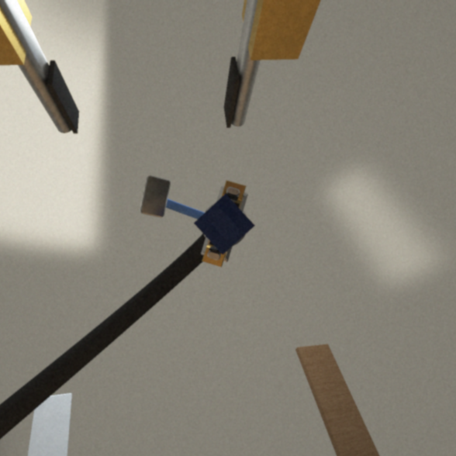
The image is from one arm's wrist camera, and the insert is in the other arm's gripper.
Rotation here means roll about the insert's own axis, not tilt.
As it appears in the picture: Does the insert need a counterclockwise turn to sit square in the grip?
Yes
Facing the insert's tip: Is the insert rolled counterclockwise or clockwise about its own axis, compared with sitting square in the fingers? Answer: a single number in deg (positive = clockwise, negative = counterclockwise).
31
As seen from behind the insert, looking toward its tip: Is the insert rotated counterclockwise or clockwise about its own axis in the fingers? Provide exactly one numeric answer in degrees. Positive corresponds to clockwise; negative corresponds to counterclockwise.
-31
